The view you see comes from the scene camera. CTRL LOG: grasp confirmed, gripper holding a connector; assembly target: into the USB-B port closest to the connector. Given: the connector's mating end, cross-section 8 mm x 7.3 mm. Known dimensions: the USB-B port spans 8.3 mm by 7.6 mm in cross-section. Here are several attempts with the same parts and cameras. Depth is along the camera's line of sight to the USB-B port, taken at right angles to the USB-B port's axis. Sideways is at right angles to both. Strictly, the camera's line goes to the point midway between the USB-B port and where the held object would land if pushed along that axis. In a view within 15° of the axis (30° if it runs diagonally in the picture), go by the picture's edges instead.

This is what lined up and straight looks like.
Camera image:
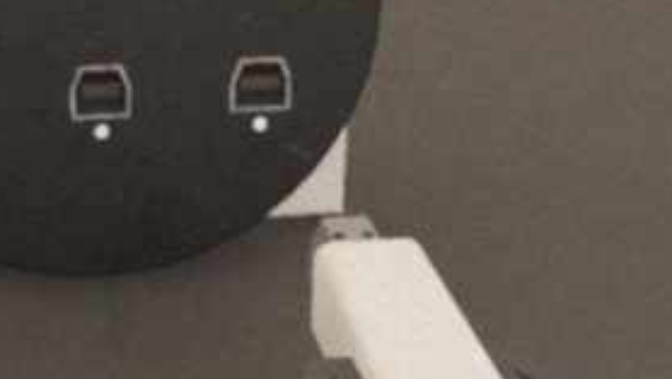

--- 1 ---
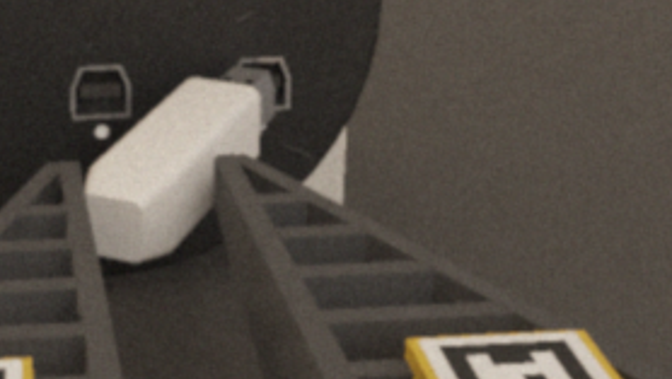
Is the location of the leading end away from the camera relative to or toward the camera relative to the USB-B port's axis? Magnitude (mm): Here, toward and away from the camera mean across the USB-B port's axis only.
toward, 1.4 mm
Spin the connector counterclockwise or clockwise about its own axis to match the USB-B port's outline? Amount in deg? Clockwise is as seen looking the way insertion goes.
0°
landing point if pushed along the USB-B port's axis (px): (247, 82)
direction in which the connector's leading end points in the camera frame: [0.48, -0.44, 0.76]
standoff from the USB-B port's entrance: 3.5 mm

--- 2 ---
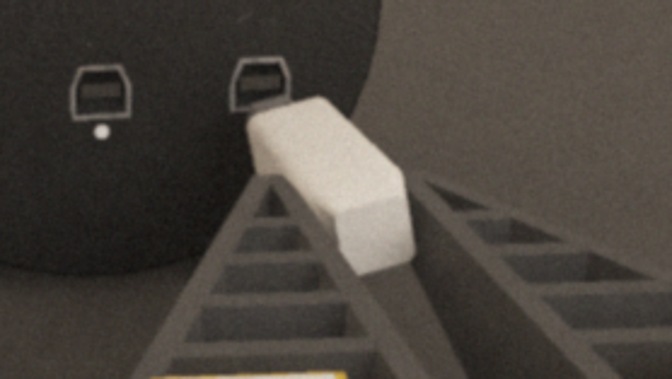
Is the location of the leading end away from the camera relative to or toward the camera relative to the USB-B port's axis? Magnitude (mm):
away, 2.0 mm
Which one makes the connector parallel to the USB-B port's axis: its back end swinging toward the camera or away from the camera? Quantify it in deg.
away, 1°
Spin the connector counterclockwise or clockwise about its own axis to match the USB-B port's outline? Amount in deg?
clockwise, 12°
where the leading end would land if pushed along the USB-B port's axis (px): (260, 97)
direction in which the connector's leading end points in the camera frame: [-0.10, -0.36, 0.93]
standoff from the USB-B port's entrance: 10.7 mm
